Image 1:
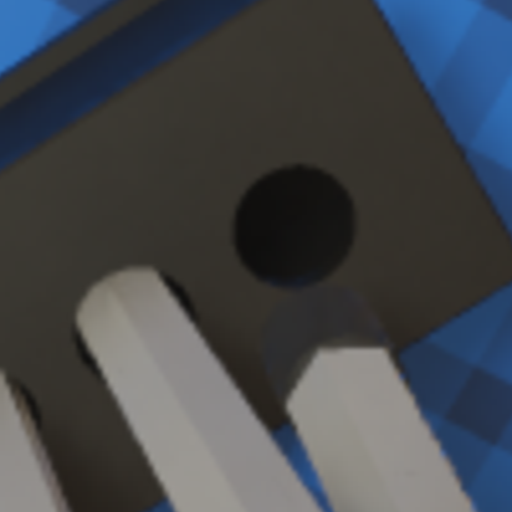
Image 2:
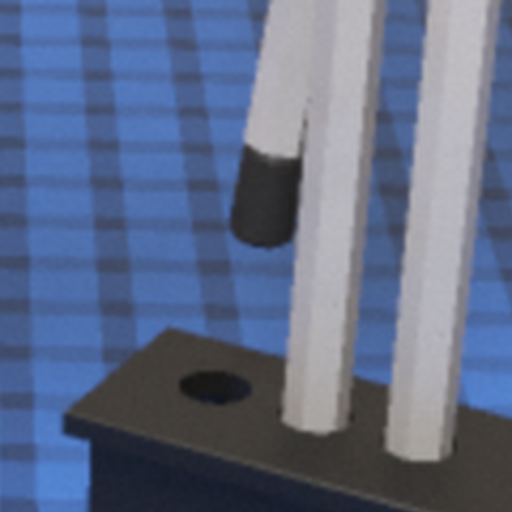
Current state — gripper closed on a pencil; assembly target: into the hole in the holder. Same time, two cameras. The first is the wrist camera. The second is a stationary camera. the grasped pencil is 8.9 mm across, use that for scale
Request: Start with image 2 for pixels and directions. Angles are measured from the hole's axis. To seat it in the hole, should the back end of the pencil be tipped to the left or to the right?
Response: left

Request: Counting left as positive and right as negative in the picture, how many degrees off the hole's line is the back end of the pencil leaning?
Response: -6°

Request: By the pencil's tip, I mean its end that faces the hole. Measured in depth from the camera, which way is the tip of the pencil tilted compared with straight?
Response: Toward the camera

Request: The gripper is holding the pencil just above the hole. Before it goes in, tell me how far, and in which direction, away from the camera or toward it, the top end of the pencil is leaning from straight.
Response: 3 degrees, away from the camera

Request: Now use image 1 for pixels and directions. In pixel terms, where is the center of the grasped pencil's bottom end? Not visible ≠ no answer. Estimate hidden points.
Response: [316, 336]

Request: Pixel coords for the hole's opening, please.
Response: [294, 227]

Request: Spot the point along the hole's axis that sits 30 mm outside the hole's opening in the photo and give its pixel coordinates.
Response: [371, 306]

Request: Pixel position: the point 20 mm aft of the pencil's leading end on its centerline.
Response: [366, 435]

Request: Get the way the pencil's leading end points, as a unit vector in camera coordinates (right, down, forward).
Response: [0.00, -0.47, 0.88]

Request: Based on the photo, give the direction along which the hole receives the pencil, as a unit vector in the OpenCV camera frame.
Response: [-0.01, -0.36, 0.93]

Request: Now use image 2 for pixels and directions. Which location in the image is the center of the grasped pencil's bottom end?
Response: [259, 238]

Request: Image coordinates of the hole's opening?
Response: [215, 387]

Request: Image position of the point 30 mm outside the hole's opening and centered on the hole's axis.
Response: [229, 186]

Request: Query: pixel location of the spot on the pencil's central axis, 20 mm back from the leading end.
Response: [286, 98]

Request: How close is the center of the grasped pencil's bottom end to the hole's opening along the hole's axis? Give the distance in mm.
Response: 22.7 mm

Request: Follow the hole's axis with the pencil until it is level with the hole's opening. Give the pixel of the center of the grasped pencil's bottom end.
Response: [247, 389]

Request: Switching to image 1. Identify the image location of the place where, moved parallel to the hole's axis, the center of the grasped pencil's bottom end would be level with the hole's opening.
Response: [263, 274]
